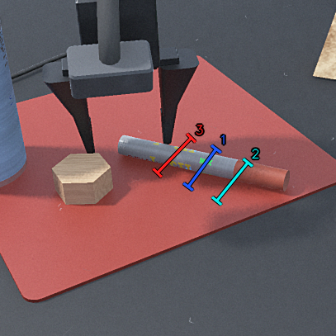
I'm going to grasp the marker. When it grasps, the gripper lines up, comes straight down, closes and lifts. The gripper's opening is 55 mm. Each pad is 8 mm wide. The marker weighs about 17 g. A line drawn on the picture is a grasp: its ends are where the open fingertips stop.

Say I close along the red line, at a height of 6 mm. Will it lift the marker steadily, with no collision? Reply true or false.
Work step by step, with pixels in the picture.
Open fingertips: (157, 172) and (191, 137)
Way in: clear.
The fingers overlap it by 10 mm from their tips.
Width at the pads: 15 mm
Once gripped, the pads press on it head-on.
Weight: about 17 g
Center of mass: (201, 162), 25 mm horizontally from the middle of where it's gripped
The pads can hold that.
Answer: true
